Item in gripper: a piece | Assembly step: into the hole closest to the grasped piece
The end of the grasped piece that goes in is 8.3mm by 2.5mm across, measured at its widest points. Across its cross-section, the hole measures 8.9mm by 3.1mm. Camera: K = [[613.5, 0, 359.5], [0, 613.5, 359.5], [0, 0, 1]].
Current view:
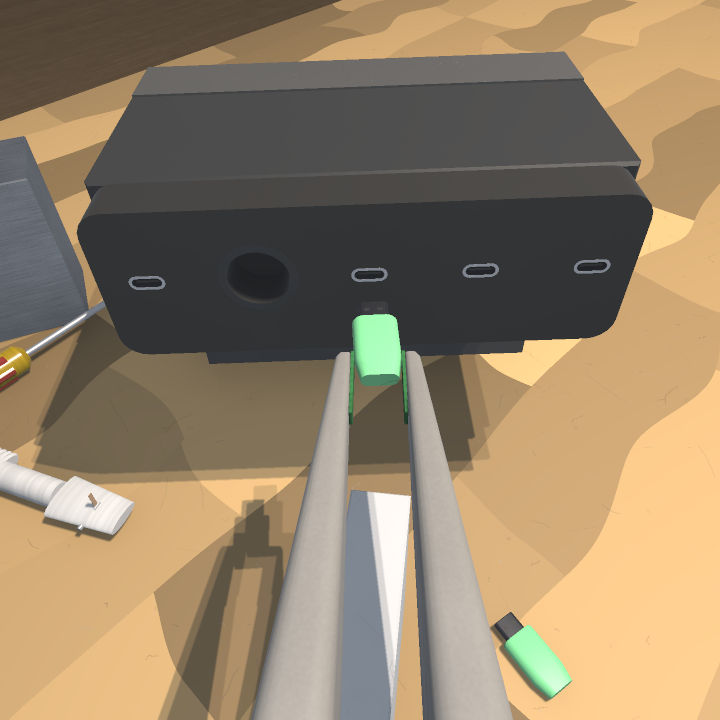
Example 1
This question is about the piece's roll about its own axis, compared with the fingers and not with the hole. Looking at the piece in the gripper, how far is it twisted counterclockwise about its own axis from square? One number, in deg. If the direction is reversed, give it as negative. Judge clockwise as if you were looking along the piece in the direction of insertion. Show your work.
Across its tip, its midline runs from (358, 304) to (387, 303)
Square in the fingers, that would run from (358, 305) to (387, 303)
So it's rolled about 1° clockwise
Final answer: -1
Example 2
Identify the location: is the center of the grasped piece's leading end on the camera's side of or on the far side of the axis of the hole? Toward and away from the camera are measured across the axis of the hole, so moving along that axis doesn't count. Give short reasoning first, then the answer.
Tip at (372, 304), hole at (369, 274)
Gap along the axis ≈ 11.7 mm
Pushed straight in, it lands at (371, 279)
Its miss has a component of 4.3 px away from the camera
Scale that way ≈ 2.69 px/mm
Offset = 4.3 / 2.69 = 1.6 mm
Final answer: Far side
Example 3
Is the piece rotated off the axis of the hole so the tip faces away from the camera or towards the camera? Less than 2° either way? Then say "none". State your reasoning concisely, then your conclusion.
Tip at (372, 304)
20 mm back along its center line: (377, 356)
If it were straight, that would be at (375, 353)
The difference has a component of 3.0 px away from the camera
At about 2.7 px/mm, that's 3.0 / 2.7 = 1.1 mm
Its rear end leans asin(1.1 / 20) = 3° that way, so its tip points towards the camera
Final answer: Towards
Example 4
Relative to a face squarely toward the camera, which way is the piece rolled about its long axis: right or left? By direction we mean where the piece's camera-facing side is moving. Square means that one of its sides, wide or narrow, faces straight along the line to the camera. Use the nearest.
Right
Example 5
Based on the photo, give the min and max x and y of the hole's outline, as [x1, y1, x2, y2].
[354, 270, 384, 279]
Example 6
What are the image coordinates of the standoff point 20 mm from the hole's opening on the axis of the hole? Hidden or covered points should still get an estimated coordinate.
(372, 319)
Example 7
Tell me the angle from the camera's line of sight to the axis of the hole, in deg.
37°
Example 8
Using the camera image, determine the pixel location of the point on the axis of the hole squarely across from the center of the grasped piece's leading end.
(370, 300)
